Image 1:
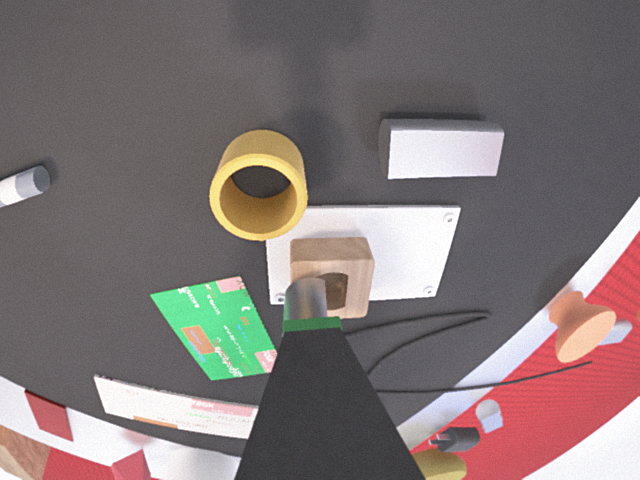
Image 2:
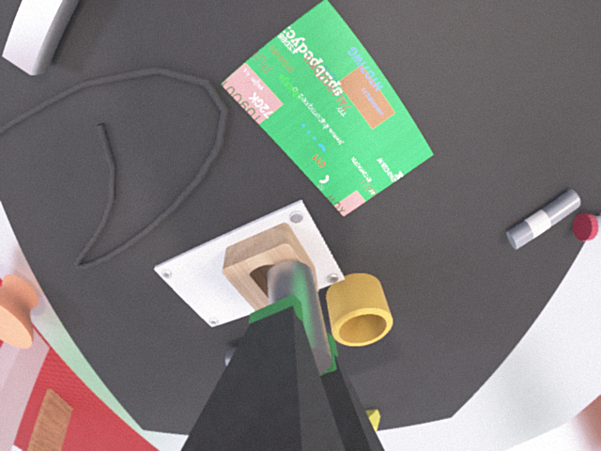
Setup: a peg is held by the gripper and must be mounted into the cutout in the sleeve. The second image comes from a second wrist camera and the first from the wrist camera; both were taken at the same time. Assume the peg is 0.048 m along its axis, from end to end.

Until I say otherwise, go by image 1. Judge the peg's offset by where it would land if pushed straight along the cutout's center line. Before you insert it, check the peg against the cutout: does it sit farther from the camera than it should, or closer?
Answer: Closer

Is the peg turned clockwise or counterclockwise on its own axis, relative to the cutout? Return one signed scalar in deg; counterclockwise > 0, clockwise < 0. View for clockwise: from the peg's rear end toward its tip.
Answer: +4.2

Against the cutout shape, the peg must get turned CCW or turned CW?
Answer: CW

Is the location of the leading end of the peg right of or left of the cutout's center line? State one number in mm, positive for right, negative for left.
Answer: -10

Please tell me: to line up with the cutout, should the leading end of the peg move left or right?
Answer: right

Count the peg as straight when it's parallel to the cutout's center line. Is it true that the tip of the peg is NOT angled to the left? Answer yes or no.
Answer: yes
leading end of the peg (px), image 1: (310, 297)
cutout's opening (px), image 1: (331, 292)
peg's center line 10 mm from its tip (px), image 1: (311, 313)
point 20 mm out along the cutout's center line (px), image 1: (337, 325)
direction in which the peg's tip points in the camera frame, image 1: [-0.04, -0.57, 0.82]
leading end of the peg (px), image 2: (289, 279)
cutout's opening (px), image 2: (271, 282)
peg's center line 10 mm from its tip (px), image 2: (291, 294)
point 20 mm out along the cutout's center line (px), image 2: (271, 313)
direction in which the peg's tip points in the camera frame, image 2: [-0.11, -0.56, 0.82]
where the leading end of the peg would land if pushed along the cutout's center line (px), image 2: (289, 275)
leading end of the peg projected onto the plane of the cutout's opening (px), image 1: (310, 293)
